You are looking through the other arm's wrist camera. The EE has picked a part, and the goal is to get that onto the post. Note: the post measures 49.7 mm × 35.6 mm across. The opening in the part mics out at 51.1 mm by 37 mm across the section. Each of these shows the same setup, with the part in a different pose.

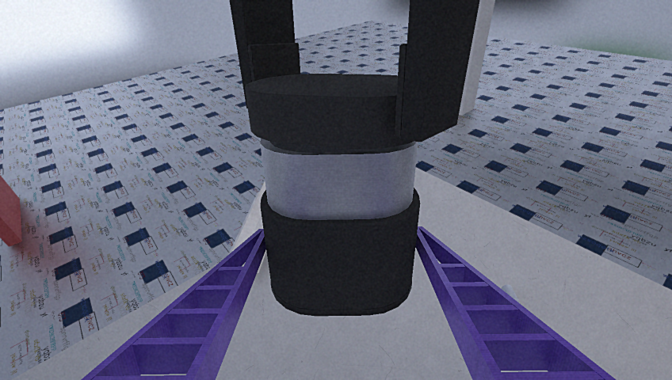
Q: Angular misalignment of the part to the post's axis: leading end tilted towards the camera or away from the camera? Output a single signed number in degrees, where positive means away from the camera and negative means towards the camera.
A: 0
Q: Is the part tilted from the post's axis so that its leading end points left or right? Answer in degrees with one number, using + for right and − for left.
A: 0
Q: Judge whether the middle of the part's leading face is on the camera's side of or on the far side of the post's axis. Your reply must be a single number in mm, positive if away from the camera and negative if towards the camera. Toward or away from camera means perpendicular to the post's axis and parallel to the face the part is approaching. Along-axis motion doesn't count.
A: 0
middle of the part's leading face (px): [337, 126]
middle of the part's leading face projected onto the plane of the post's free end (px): [337, 135]
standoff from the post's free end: 3 mm

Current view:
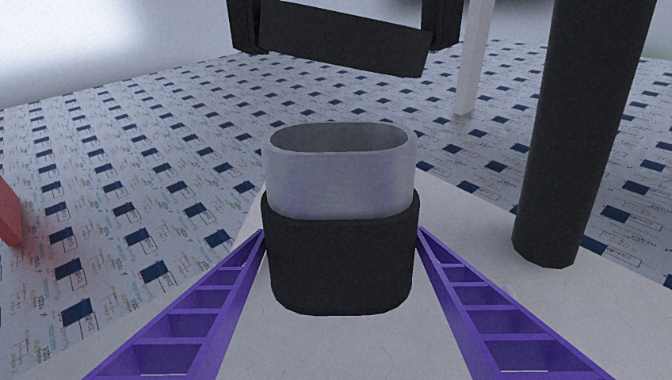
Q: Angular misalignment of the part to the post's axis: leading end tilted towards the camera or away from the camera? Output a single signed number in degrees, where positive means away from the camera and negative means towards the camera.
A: 0
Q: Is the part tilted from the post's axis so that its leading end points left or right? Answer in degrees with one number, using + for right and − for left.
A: -11
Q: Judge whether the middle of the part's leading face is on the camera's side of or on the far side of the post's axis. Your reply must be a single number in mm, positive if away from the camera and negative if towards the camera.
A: 16
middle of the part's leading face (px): [340, 60]
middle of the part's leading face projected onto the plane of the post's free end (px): [341, 121]
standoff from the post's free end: 21 mm

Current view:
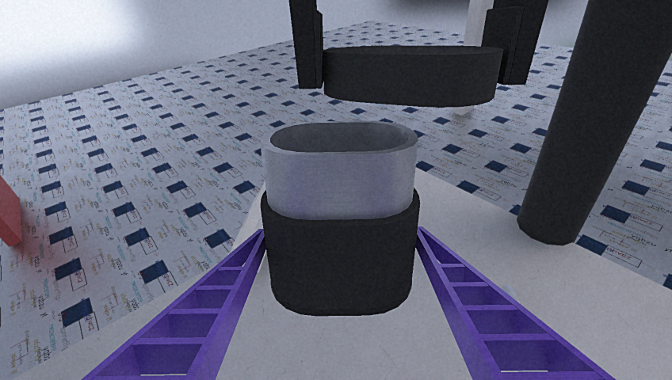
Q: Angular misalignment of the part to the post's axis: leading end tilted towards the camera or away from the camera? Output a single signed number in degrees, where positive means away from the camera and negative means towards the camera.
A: 0
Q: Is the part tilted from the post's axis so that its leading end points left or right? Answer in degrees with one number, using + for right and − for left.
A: 0
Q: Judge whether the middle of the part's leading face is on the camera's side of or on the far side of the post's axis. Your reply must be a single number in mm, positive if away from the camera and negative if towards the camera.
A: 12
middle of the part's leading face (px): [404, 92]
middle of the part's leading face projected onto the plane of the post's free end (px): [402, 125]
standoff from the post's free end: 11 mm

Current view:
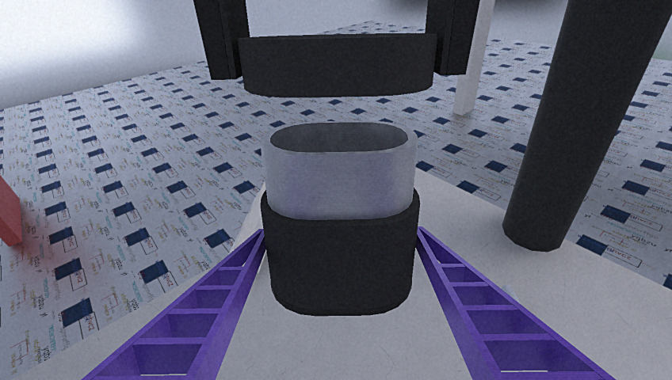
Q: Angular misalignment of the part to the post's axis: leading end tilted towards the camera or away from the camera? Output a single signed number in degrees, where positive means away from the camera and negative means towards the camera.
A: 0
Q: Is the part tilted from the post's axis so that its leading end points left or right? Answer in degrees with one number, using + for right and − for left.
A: 0
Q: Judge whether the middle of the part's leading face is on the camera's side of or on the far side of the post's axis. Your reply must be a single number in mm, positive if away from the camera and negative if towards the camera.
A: 0
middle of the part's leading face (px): [338, 84]
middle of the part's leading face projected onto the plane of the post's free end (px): [338, 135]
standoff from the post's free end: 16 mm

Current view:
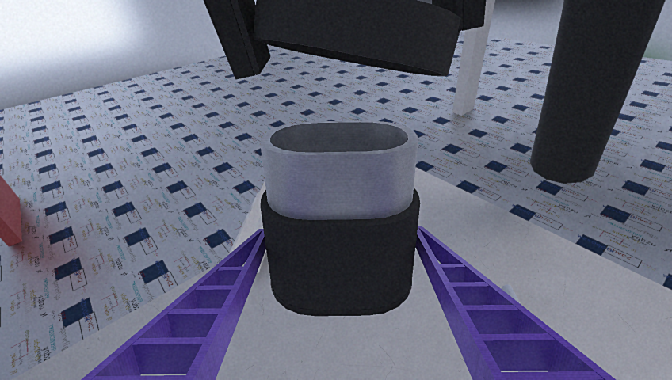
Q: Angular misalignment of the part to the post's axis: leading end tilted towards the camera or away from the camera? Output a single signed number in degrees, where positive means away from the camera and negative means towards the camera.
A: -8
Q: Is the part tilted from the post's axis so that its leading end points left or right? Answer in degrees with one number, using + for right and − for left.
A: -11
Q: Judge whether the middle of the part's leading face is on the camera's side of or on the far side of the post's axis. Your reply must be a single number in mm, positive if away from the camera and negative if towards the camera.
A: -2
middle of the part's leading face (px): [350, 59]
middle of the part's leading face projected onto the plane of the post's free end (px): [350, 136]
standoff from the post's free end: 23 mm
